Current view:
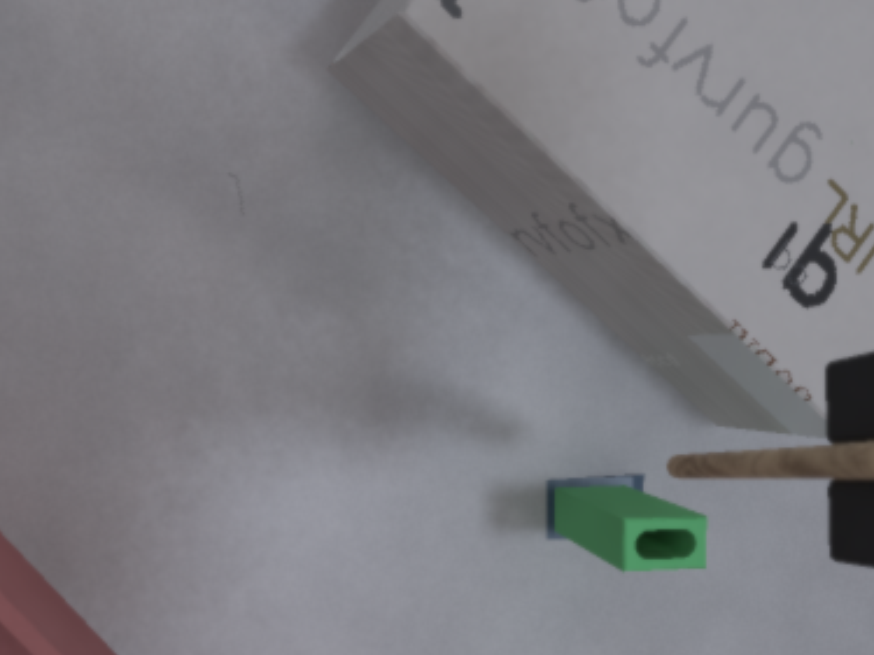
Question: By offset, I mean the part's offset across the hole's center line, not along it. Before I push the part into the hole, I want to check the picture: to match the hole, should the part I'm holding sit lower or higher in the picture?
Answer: lower
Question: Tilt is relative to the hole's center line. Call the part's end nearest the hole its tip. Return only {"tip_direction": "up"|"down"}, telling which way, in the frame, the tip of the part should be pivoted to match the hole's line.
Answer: {"tip_direction": "up"}
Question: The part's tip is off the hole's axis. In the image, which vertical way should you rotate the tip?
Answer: Up
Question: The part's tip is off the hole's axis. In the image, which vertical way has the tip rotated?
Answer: Down
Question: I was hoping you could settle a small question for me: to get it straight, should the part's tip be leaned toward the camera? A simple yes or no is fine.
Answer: Yes
